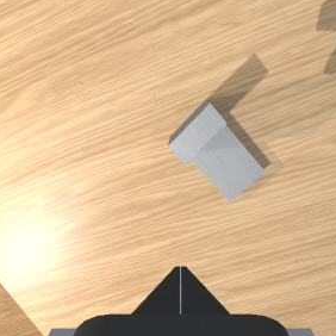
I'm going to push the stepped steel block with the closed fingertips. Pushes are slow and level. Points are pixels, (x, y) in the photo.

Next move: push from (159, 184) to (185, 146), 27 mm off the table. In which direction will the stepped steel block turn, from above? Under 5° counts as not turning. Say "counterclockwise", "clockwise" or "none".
clockwise
